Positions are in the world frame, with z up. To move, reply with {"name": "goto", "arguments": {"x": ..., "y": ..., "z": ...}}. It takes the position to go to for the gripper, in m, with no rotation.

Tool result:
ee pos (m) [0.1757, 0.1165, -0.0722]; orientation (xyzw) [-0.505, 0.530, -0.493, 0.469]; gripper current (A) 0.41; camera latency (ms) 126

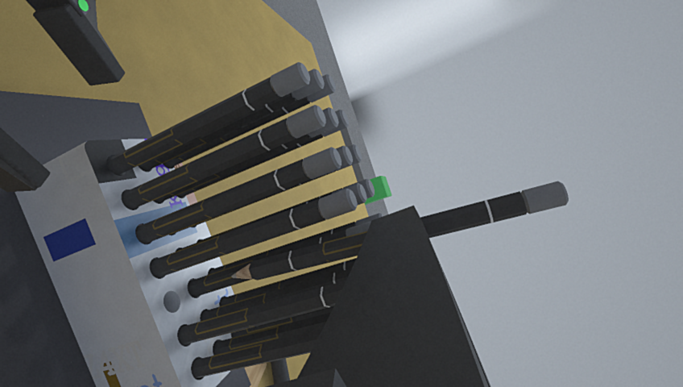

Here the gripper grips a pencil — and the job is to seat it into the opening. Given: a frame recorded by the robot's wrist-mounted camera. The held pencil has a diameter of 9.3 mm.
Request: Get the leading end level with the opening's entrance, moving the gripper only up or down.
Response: {"name": "goto", "arguments": {"x": 0.1757, "y": 0.1165, "z": -0.1077}}

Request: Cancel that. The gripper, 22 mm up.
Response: {"name": "goto", "arguments": {"x": 0.1757, "y": 0.1165, "z": -0.0502}}
